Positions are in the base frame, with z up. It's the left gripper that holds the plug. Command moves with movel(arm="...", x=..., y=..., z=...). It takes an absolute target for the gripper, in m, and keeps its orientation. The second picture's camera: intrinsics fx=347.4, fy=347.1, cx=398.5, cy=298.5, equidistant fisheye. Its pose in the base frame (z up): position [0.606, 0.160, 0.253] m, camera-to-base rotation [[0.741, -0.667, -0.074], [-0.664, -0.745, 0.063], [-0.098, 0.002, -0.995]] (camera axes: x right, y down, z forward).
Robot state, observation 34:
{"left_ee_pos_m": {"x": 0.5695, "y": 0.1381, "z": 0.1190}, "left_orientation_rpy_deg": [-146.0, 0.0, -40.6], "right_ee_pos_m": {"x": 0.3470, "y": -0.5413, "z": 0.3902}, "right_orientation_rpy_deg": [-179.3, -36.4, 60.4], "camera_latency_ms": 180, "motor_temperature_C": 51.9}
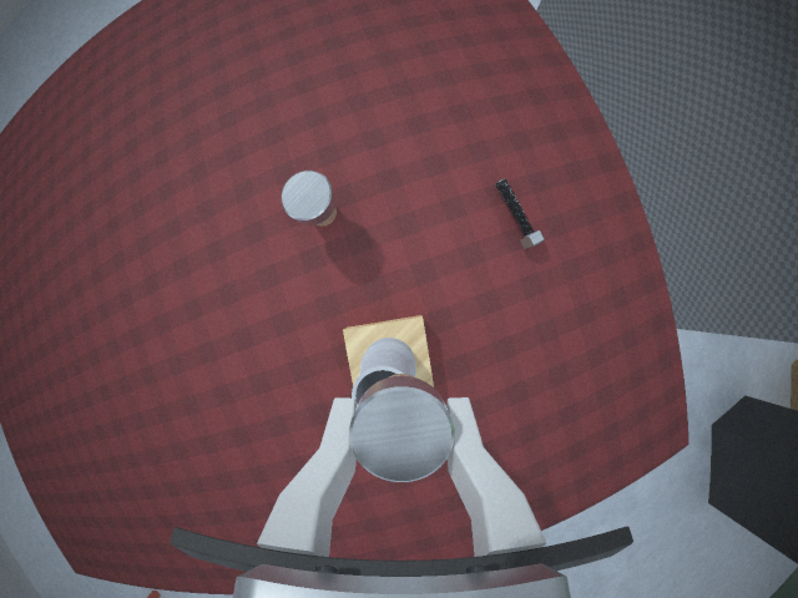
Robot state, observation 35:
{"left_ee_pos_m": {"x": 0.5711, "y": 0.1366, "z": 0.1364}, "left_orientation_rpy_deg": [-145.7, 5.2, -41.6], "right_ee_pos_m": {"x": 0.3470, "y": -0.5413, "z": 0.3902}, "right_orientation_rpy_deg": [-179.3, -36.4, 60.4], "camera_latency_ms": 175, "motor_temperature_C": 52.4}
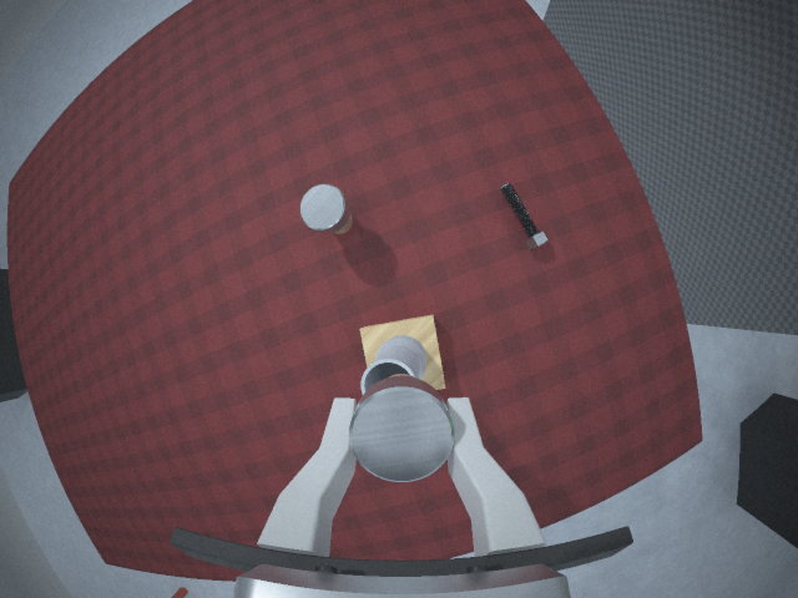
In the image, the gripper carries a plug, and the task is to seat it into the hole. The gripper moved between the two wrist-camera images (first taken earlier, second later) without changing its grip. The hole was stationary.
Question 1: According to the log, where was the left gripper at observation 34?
{"x": 0.5695, "y": 0.1381, "z": 0.1190}

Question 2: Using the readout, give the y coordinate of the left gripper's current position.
0.1366

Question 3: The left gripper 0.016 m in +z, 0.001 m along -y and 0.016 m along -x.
movel(arm="left", x=0.5551, y=0.1356, z=0.1524)
